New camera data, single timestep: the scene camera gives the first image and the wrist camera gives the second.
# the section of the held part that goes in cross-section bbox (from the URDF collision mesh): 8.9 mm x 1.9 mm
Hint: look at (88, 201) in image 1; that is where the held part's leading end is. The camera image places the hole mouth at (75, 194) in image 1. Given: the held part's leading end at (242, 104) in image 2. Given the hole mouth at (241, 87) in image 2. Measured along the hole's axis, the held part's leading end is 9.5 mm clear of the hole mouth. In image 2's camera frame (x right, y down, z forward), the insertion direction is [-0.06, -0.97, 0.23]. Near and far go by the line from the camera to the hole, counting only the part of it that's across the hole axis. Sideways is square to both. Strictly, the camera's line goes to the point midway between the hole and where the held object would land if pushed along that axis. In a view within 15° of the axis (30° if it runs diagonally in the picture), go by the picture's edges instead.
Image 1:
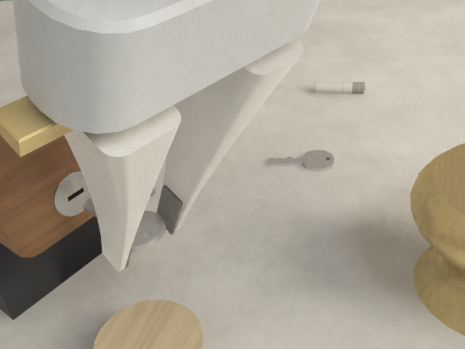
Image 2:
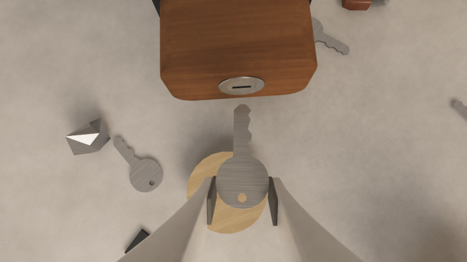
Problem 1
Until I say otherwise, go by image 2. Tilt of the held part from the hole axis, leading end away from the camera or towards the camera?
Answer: away

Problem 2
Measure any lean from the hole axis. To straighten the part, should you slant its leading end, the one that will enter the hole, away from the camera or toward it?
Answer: toward

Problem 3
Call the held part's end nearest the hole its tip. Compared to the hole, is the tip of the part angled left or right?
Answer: Right.

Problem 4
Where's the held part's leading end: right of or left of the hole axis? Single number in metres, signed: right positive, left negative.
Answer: 0.000
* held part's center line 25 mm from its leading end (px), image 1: (119, 219)
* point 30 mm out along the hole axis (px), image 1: (116, 216)
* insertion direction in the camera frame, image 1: [-0.78, -0.32, 0.54]
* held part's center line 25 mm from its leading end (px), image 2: (242, 153)
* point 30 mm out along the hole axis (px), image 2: (245, 145)
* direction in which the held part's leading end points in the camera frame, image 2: [0.02, -0.96, 0.29]
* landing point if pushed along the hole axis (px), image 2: (241, 87)
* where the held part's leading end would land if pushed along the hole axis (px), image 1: (75, 194)
